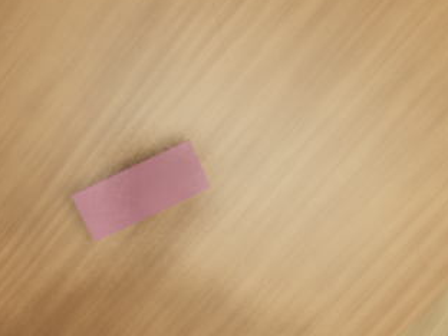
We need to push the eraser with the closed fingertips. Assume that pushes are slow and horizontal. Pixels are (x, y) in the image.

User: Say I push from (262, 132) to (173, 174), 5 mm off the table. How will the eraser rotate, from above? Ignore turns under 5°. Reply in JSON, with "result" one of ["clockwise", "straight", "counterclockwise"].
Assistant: {"result": "straight"}
